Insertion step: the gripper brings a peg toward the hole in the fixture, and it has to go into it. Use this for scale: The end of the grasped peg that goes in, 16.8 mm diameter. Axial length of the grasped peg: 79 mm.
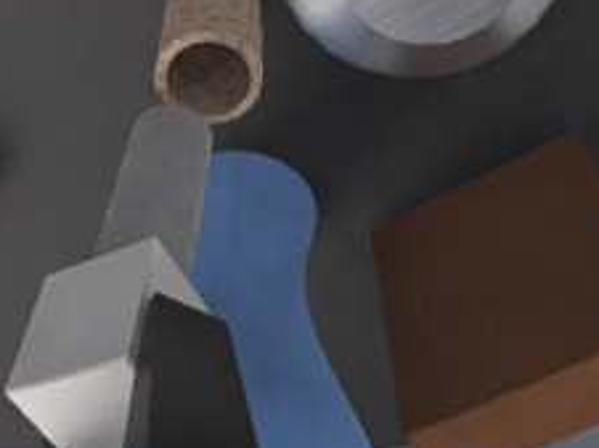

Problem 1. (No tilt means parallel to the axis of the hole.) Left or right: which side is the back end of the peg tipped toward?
Left
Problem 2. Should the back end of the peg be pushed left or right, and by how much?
Right, 3°
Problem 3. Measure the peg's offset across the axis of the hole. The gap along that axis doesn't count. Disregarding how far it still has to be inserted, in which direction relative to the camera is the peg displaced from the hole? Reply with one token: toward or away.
away
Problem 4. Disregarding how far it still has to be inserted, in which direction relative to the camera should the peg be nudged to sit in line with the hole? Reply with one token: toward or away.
toward
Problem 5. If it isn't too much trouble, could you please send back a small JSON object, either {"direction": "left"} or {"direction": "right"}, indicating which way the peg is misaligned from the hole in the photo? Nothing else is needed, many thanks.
{"direction": "left"}
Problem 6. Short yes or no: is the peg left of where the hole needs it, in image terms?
Yes
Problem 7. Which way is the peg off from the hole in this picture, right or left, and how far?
Left, 6.2 mm
